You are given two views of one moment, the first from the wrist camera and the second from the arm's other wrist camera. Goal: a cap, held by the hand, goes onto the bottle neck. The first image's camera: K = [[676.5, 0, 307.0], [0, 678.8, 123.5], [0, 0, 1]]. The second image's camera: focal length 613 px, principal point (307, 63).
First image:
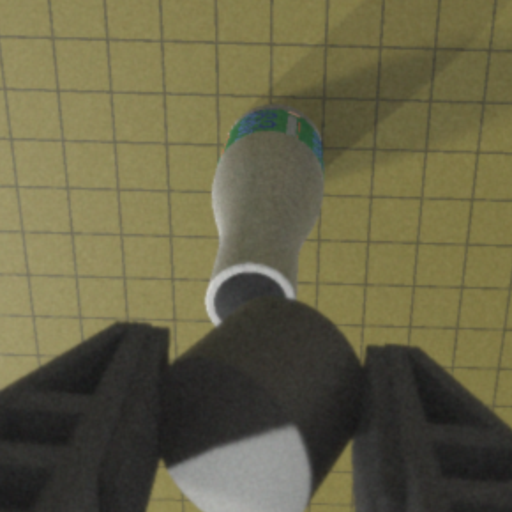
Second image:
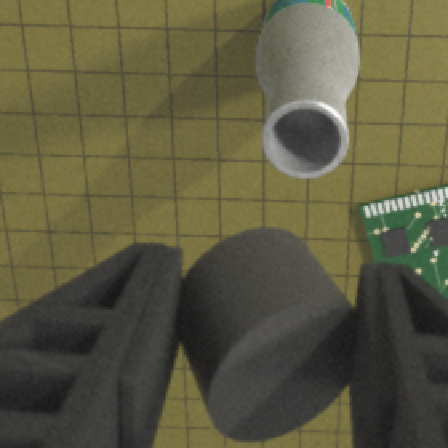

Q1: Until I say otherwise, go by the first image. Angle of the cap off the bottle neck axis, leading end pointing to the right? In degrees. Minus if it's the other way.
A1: 28
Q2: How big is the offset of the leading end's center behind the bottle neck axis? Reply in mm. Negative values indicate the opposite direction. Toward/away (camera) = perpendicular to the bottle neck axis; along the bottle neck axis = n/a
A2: -9.3
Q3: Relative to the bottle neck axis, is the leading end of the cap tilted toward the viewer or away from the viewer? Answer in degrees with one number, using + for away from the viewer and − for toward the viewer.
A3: 1
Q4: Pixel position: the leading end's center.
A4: (292, 371)
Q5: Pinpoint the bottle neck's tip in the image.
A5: (250, 304)
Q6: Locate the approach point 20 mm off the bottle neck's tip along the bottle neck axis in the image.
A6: (237, 393)
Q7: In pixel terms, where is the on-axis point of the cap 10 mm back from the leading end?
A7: (246, 422)
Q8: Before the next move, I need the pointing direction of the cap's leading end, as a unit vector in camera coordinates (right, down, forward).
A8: [0.47, -0.22, 0.85]
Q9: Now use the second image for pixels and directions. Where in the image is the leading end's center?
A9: (245, 290)
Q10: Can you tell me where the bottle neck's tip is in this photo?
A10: (305, 141)
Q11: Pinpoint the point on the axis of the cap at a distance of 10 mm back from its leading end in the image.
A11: (276, 346)
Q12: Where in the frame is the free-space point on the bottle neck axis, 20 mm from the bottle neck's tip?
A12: (303, 207)
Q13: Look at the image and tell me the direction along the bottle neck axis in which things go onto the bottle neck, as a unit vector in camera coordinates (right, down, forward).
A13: [0.01, -0.33, 0.94]
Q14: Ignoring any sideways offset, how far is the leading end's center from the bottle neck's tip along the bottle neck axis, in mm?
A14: 26.2 mm
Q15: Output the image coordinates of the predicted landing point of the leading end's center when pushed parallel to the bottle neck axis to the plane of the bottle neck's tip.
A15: (261, 186)
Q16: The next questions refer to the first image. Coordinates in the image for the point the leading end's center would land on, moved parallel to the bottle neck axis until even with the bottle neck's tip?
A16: (297, 257)
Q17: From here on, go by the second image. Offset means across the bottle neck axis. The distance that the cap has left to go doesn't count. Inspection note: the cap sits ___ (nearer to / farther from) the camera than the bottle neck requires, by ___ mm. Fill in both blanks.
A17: Farther from, 9.3 mm
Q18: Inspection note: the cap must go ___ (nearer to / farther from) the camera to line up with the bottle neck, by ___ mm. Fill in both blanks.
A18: Nearer to, 9.3 mm
